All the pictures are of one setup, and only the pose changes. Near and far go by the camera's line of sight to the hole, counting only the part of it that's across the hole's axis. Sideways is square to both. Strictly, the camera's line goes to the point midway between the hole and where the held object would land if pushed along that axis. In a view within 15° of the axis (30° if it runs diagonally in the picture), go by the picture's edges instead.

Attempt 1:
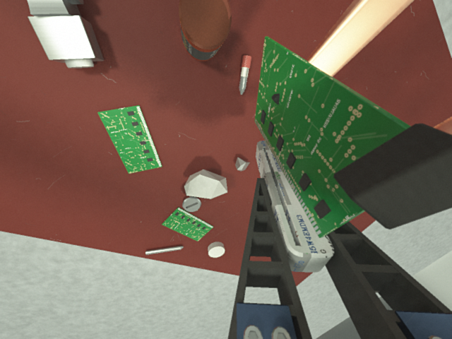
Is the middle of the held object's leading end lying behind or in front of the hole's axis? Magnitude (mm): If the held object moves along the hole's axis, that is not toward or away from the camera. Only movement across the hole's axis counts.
0 mm

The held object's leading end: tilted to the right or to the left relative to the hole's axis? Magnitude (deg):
5° left

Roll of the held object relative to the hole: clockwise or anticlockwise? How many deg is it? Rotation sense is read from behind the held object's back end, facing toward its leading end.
13° anticlockwise

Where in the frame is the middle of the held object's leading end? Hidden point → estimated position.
[278, 162]

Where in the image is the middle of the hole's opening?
[275, 178]

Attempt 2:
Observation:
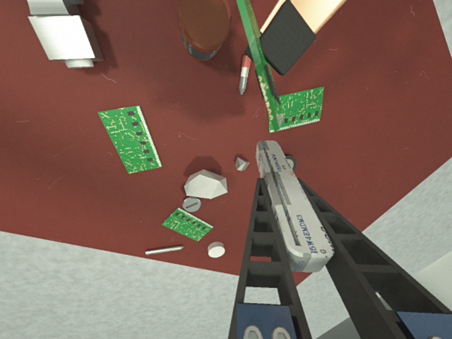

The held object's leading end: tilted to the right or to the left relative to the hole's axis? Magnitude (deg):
25° right

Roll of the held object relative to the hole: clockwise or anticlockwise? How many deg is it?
15° clockwise

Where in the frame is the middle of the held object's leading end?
[281, 121]

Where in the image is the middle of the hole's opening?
[275, 178]

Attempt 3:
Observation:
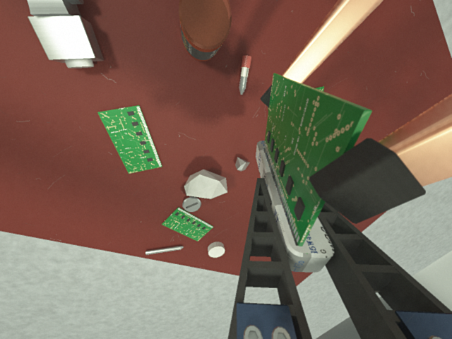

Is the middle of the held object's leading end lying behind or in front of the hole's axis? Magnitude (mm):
4 mm in front

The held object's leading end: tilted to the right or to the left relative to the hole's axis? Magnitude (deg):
0°

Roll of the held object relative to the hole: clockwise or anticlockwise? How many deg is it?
1° clockwise

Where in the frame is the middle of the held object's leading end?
[276, 176]

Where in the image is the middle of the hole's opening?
[275, 178]

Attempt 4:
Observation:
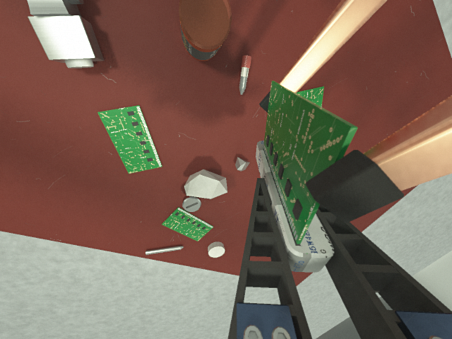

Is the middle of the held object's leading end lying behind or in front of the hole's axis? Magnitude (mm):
0 mm

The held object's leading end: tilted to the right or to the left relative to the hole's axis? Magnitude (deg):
0°

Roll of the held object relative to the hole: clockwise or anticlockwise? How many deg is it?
0°

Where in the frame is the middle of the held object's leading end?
[275, 178]

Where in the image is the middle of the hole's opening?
[275, 178]

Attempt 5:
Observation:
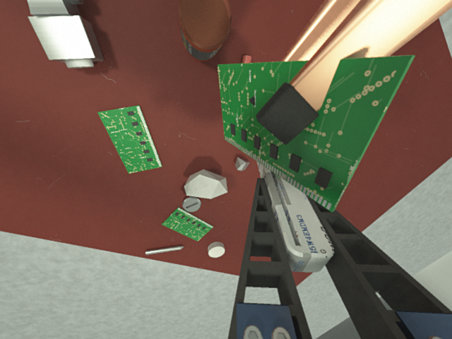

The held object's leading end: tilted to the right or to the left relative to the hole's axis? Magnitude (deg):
3° right

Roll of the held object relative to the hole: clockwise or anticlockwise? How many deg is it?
32° anticlockwise

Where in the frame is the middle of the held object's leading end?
[260, 163]

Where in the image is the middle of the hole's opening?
[275, 178]

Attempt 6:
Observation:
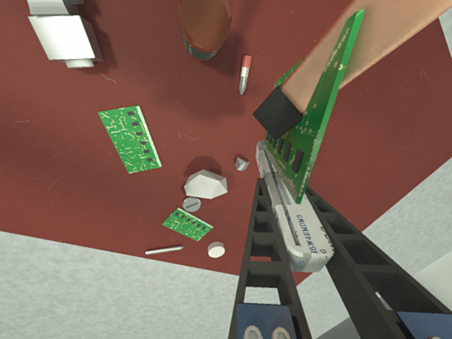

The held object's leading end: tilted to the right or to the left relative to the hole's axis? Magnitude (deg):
2° left

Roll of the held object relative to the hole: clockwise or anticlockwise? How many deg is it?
4° clockwise

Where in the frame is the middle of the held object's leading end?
[273, 163]

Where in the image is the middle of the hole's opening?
[275, 178]

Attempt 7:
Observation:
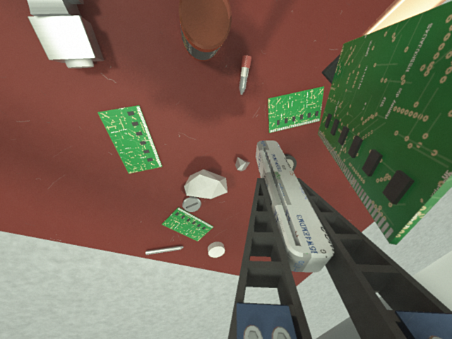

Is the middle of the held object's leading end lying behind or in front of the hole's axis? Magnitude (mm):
0 mm

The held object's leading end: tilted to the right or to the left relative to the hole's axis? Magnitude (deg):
3° right

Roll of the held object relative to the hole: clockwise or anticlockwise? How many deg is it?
13° clockwise

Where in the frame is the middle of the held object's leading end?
[338, 163]

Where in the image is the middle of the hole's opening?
[275, 178]

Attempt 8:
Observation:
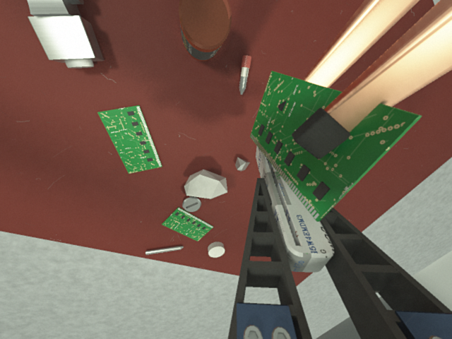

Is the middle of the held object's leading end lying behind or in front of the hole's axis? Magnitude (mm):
10 mm behind

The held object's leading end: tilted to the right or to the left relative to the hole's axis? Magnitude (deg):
13° left

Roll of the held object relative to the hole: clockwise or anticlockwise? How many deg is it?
16° anticlockwise

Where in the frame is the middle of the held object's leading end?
[273, 166]

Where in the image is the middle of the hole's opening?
[275, 178]
